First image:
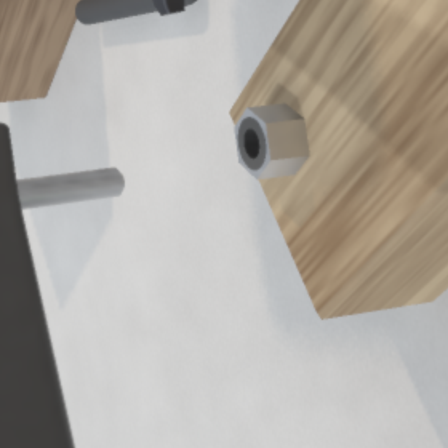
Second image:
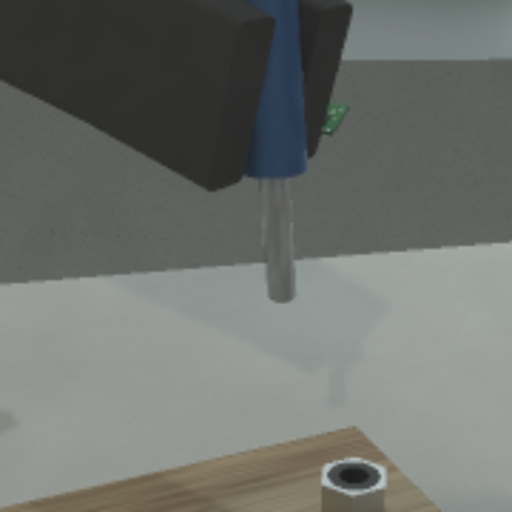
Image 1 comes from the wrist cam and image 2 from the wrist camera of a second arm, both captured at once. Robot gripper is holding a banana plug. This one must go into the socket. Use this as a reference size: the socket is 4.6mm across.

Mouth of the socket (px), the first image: (251, 143)
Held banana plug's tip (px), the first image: (119, 181)
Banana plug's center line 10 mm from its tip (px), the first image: (52, 190)
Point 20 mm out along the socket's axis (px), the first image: (128, 158)
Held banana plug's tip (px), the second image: (282, 299)
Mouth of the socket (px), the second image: (354, 475)
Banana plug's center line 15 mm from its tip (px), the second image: (275, 192)
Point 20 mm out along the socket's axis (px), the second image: (358, 355)
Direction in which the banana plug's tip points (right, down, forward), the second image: [-0.01, 0.85, 0.53]
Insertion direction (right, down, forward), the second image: [-0.07, 0.85, 0.53]
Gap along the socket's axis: 26.5 mm
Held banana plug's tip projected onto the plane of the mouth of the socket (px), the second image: (283, 462)
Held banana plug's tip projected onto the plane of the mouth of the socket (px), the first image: (293, 159)
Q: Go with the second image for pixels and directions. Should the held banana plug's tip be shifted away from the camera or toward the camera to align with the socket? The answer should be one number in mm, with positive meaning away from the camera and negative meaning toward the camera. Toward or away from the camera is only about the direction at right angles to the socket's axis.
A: -3.5
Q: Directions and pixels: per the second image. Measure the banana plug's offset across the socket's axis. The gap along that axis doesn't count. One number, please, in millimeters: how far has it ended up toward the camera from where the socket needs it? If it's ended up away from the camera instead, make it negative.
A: -3.5 mm
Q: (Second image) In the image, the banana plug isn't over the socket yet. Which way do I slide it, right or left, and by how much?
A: Right, 10.7 mm
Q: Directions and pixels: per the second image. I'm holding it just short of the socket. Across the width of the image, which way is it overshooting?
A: To the left.
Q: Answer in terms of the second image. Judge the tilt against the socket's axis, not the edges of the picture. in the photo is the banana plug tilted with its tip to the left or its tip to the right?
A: right
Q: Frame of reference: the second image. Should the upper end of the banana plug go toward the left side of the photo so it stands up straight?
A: No
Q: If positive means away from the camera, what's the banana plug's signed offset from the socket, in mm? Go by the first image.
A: -10.9 mm
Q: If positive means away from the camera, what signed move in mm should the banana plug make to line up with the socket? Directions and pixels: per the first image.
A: +10.9 mm
